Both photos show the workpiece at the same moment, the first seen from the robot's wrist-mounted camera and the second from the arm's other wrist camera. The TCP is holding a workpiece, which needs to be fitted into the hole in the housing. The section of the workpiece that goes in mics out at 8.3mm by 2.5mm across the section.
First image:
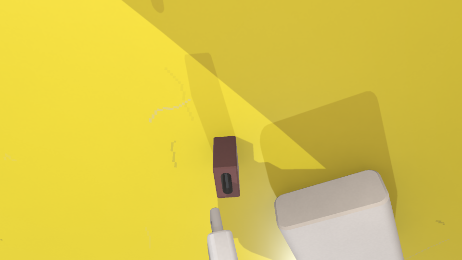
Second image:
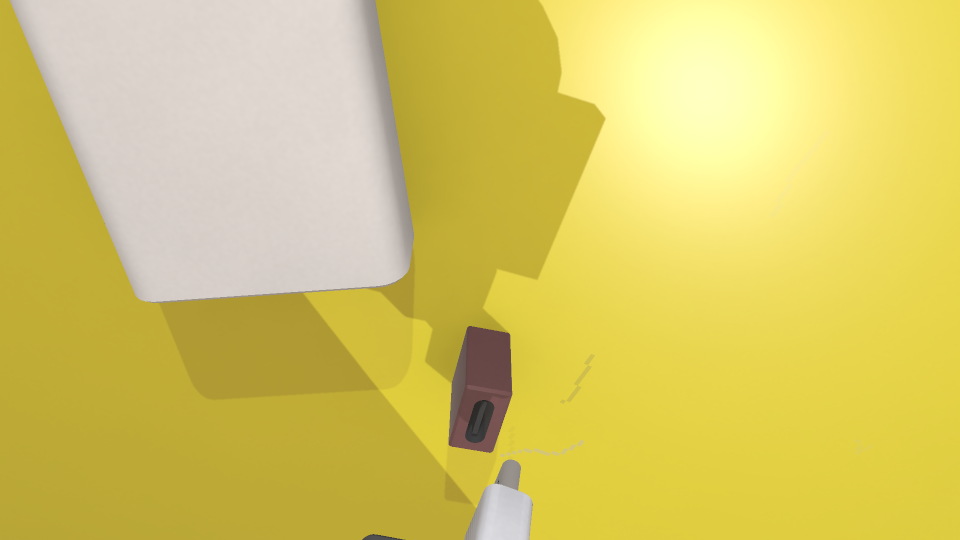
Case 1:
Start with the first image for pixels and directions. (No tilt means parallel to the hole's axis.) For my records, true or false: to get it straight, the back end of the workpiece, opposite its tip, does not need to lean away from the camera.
True

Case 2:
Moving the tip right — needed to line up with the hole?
Yes

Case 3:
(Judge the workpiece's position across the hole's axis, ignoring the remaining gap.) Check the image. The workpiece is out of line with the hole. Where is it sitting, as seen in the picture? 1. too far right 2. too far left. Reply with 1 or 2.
2

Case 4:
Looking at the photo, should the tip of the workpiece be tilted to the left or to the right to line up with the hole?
To the right.

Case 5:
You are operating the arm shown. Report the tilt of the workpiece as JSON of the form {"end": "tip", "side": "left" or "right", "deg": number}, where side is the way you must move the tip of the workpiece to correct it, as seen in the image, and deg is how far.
{"end": "tip", "side": "right", "deg": 10.6}

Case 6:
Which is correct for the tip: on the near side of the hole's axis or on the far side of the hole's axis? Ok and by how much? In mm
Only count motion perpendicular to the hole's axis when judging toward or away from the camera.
Far side, 0.6 mm

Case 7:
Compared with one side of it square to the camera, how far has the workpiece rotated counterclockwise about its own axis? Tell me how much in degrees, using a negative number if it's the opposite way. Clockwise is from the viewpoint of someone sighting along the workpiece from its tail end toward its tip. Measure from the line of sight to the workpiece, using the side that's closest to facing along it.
-4.6

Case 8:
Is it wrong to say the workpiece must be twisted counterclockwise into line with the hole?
No

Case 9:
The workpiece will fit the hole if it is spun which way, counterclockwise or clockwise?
counterclockwise

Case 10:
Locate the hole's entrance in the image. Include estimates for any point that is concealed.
[226, 183]

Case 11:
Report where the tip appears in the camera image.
[214, 215]

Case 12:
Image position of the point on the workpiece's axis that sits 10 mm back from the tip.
[221, 251]

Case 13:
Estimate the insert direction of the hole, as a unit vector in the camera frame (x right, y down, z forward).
[-0.02, -0.63, 0.78]

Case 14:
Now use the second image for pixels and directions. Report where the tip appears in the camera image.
[504, 483]

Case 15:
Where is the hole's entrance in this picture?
[479, 421]

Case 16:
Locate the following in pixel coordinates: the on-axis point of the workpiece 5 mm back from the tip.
[500, 507]

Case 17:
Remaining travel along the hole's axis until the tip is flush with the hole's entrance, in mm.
10.6 mm

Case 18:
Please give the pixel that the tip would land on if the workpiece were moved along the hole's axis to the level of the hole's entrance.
[503, 424]

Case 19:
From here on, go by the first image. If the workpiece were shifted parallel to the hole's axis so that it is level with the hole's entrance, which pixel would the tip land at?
[215, 185]

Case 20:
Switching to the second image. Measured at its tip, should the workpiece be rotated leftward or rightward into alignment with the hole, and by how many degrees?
Leftward, 6.7°
